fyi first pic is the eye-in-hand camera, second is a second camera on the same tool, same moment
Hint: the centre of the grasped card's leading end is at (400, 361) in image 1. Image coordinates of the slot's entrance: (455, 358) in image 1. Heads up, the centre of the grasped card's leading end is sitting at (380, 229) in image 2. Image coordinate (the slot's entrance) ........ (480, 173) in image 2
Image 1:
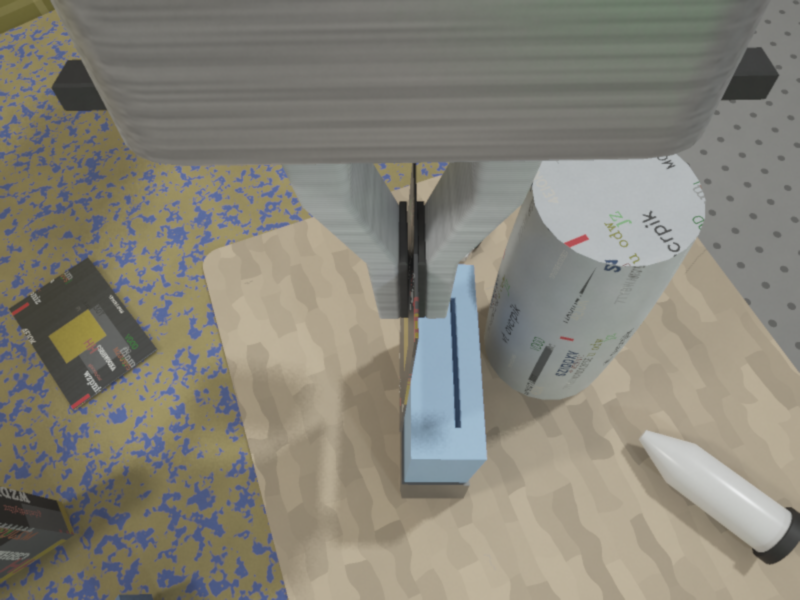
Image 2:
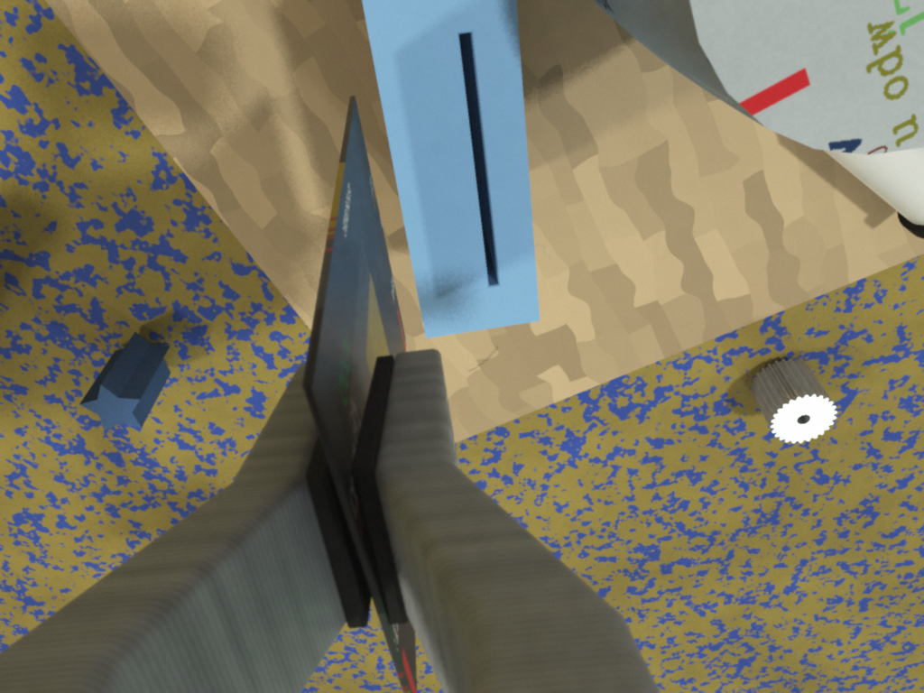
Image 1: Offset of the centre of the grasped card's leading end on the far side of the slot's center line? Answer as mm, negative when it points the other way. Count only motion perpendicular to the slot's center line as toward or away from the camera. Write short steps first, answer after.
Image 1: leading end at (400, 361), slot at (455, 358)
Image 2: leading end at (380, 229), slot at (480, 173)
Let g be the gap along the axis, d the offset away from image 1's camera, and s the offset to the right in image 1
s ≈ -20.3 mm
In image 1 it looks -8.0 mm out along the axis: 0.38 g + 0.92 d + 0.11 s = -8.0
In image 2 it looks 4.7 mm out along the axis: 0.38 g - 0.85 d + 0.37 s = 4.7
Solving: g = 9.4 mm, d = -10.2 mm
Answer: -10.2
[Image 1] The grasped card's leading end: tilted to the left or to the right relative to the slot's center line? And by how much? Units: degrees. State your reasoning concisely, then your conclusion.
Leading end at (400, 361)
50 mm back along its center line: (407, 302)
If it were straight, that would be at (408, 302)
The difference has a component of 0.4 px to the left
At about 3.29 px/mm, that's 0.4 / 3.29 = 0.1 mm
Its back end leans asin(0.1 / 50) = 0° that way
Answer: 0 deg
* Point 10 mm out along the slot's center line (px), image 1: (458, 349)
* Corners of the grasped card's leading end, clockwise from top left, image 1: (399, 301), (402, 301), (401, 428), (399, 428)
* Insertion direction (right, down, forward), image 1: [-0.05, 0.46, 0.89]
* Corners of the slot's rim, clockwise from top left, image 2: (458, 35), (470, 33), (498, 284), (488, 286)
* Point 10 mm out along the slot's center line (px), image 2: (486, 191)
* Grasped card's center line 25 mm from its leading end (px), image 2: (379, 291)
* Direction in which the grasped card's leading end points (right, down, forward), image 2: [-0.08, -0.57, 0.82]
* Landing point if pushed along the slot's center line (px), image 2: (381, 210)
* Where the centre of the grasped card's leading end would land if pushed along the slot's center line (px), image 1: (399, 369)
